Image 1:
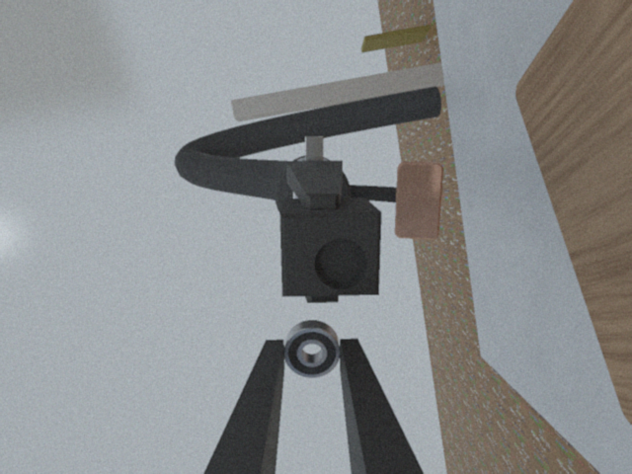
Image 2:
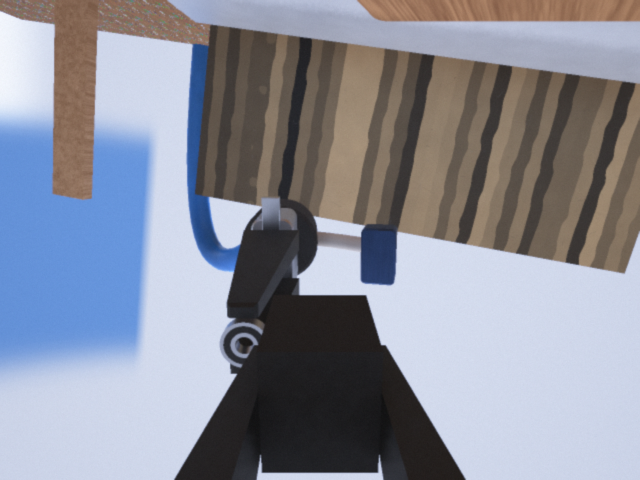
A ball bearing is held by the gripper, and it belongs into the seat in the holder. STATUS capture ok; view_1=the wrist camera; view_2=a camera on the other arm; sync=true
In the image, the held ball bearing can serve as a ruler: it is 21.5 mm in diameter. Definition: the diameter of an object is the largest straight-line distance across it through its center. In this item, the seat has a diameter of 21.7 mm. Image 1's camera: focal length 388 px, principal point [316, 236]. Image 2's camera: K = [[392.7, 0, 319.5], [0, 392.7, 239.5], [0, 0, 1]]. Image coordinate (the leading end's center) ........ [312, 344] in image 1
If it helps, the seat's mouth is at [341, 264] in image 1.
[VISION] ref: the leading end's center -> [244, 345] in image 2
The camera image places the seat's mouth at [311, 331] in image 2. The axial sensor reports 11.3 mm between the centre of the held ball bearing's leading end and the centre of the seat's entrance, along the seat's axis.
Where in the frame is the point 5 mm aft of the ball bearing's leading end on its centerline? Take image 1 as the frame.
[312, 351]

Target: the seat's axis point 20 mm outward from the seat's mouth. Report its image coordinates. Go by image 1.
[346, 281]

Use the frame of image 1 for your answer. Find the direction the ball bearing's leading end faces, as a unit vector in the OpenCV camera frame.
[-0.02, -0.24, 0.97]

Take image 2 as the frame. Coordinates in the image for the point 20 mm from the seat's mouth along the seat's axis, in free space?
[312, 310]

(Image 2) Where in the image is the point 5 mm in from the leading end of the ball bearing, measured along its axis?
[246, 340]

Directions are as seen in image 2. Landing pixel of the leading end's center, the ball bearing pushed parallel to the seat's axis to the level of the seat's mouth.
[239, 359]

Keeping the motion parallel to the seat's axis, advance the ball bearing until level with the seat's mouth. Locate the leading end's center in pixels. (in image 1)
[311, 331]

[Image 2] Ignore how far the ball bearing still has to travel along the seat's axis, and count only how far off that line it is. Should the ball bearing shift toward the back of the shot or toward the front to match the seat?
Toward the front

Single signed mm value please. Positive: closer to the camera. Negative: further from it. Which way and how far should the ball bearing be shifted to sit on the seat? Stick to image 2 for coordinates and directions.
19

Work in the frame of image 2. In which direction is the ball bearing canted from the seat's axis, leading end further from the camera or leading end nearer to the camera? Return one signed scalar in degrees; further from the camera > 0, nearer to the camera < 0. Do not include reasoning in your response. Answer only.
-1

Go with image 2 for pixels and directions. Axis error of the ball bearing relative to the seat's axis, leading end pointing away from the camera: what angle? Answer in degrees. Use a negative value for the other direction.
-1

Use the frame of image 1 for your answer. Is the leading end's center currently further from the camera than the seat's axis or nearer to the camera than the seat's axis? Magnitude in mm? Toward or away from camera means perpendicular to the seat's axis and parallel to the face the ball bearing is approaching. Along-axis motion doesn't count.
further, 28 mm

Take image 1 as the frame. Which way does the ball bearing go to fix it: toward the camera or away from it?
Toward the camera, 28 mm.
